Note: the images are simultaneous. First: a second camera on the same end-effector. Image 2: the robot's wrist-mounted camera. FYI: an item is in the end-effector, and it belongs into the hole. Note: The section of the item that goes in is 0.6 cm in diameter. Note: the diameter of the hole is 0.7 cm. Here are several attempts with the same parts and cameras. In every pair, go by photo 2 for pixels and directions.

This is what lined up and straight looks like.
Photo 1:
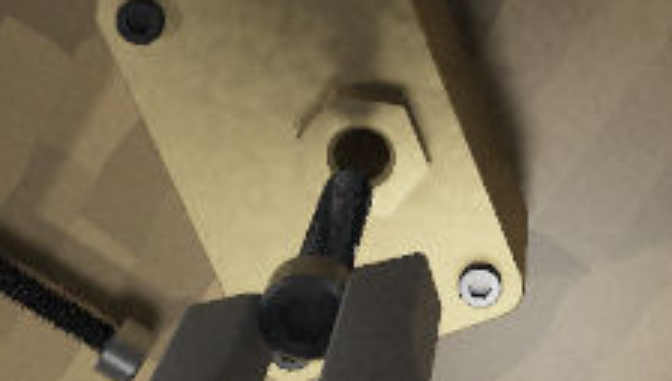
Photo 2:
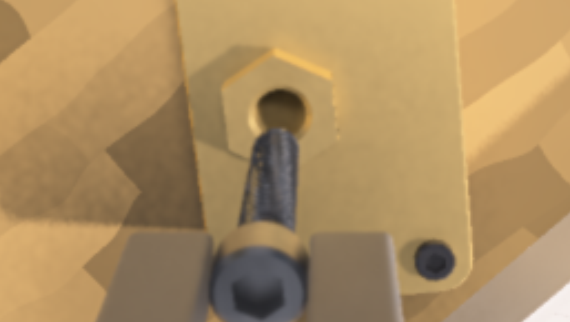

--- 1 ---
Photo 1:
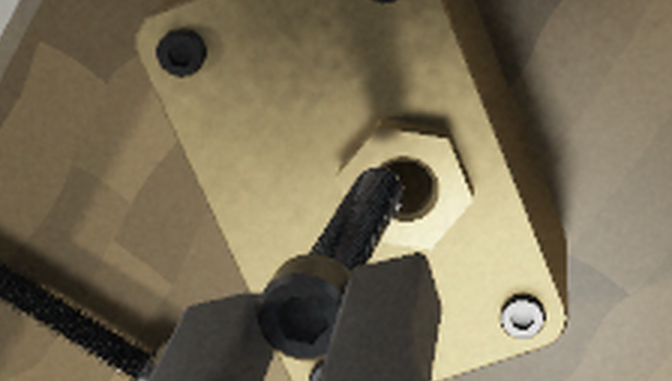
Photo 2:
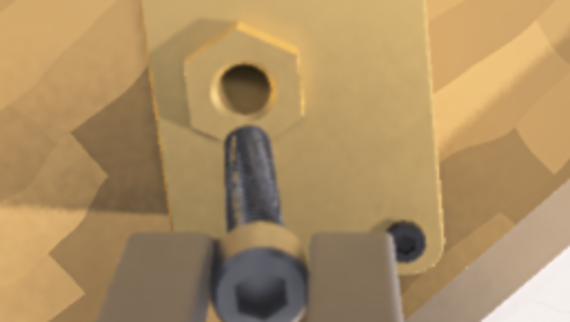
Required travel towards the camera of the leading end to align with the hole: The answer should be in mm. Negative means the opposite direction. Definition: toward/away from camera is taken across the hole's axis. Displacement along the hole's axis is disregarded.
3.6
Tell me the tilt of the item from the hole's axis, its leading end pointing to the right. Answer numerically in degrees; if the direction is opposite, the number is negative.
-6
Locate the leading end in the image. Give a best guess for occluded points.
(247, 146)
